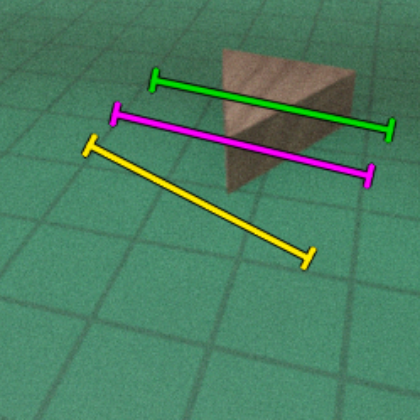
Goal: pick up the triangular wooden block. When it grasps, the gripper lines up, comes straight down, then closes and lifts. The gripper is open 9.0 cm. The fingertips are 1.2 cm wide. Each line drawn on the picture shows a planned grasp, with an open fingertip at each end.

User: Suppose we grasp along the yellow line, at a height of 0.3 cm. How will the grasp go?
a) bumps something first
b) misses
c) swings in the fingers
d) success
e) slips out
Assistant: b
